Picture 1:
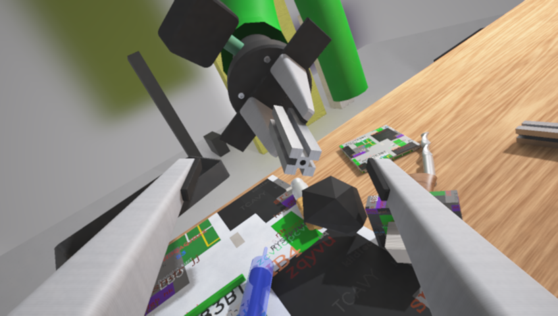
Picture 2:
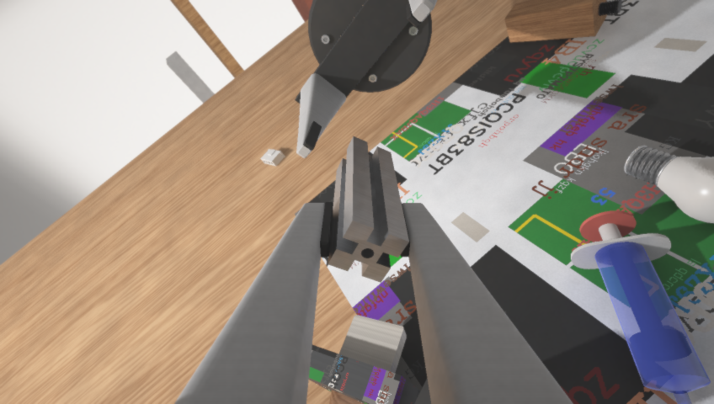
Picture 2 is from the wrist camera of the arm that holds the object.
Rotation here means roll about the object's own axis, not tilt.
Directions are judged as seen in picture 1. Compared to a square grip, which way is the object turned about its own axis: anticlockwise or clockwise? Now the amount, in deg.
25° anticlockwise
